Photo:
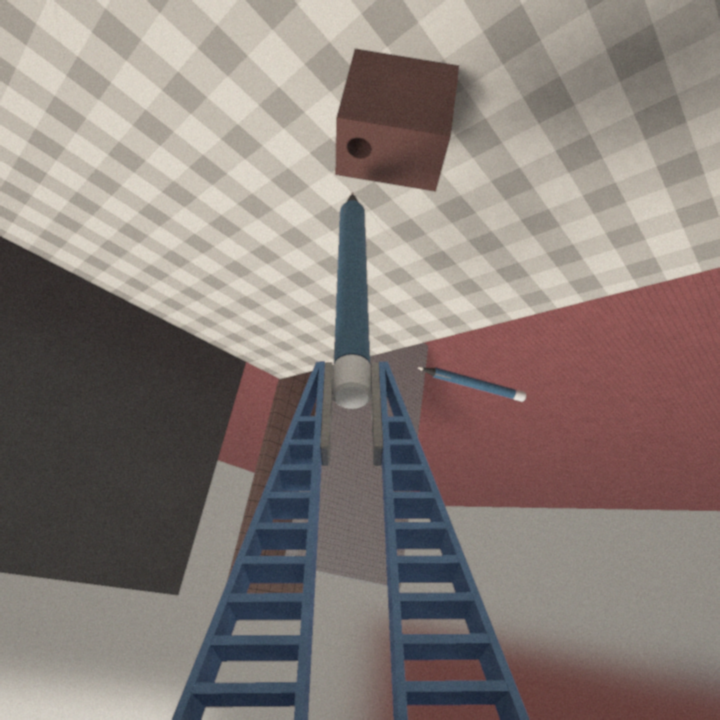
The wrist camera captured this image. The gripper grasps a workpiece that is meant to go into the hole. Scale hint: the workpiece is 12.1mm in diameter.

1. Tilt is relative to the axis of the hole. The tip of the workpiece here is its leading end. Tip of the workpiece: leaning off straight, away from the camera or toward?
Away
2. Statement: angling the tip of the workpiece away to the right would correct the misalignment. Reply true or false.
true
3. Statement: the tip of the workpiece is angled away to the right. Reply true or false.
false
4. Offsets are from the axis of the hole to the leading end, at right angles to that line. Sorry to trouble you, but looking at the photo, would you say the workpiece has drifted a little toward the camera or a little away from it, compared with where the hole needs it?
away
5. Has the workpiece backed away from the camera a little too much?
Yes
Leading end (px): (352, 193)
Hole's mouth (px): (359, 148)
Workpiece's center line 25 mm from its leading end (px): (352, 217)
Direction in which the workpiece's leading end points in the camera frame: [-0.01, -0.70, 0.71]
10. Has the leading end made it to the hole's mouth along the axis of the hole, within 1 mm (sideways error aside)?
No
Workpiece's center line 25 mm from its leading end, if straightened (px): (343, 231)
